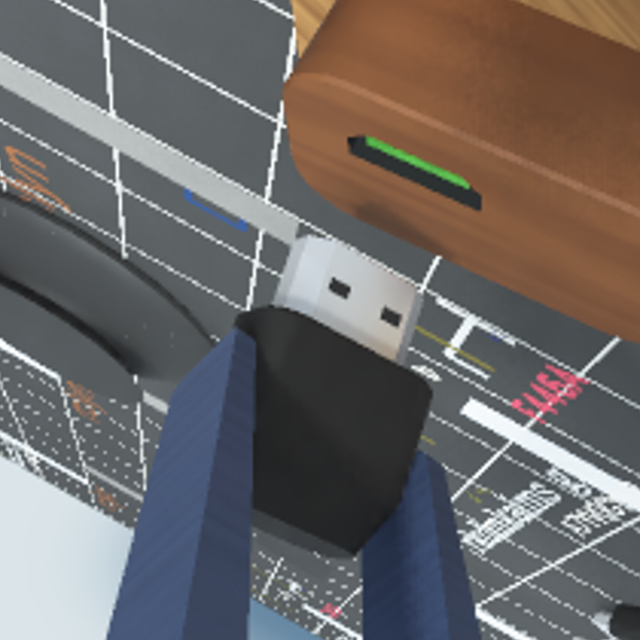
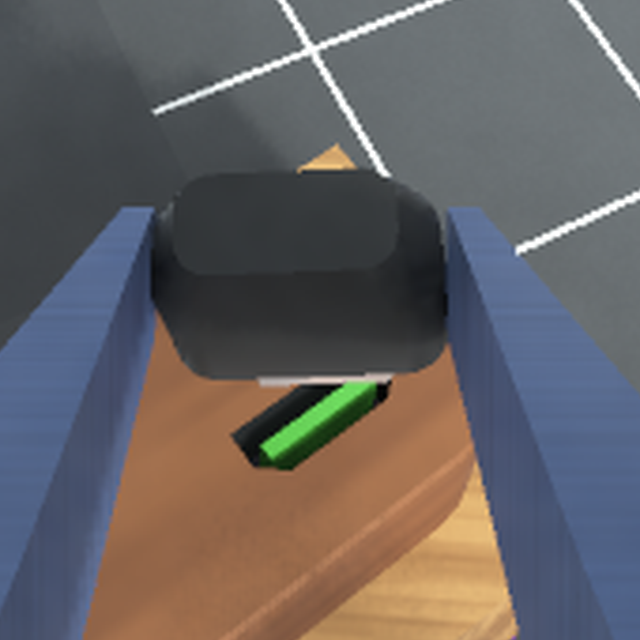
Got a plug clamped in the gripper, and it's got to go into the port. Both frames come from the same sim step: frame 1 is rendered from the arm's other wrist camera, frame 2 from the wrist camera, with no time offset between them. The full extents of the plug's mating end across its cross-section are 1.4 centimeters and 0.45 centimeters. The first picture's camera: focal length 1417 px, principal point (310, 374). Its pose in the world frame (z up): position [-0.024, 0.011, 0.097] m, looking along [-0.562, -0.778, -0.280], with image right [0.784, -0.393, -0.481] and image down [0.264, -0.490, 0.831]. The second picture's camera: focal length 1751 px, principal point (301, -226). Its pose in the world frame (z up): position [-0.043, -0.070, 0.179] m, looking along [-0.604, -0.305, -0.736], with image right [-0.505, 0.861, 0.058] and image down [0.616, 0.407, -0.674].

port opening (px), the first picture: (413, 169)
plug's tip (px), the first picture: (365, 266)
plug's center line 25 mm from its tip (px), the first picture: (285, 510)
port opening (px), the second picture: (320, 408)
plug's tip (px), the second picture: (324, 355)
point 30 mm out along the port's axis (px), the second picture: (349, 234)
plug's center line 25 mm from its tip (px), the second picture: (287, 231)
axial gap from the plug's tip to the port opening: 11.5 mm
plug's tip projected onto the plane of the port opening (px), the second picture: (314, 415)
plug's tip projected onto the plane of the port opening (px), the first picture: (420, 171)

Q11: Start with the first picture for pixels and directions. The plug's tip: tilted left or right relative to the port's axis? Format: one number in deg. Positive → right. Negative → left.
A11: -11

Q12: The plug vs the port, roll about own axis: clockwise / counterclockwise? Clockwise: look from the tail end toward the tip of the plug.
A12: clockwise

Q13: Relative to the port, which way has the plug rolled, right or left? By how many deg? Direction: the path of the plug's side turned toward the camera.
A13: right, 37 degrees

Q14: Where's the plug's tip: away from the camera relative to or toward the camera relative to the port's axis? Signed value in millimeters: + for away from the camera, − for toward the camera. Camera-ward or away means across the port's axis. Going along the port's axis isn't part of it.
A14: -0.3
